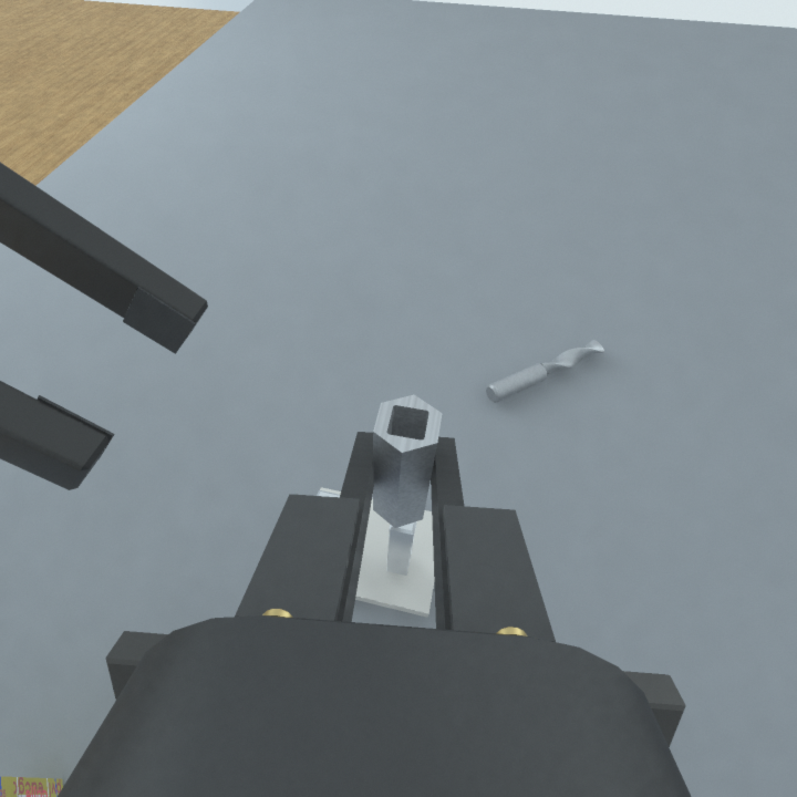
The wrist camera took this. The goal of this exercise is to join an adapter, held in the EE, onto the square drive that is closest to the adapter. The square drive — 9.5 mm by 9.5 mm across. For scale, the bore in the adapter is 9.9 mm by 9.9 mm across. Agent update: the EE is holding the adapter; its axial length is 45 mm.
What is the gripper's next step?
Shift the adapter 2.0 mm to the right and 3.6 mm away from the viewer. Then push it straight on.
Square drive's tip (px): (404, 519)
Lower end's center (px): (400, 501)
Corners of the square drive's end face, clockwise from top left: (396, 507), (416, 512), (412, 531), (391, 526)
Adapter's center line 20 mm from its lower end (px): (403, 471)
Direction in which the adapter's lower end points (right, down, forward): [-0.04, 0.63, 0.77]
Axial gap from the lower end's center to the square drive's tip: 20.5 mm
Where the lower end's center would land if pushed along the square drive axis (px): (397, 527)
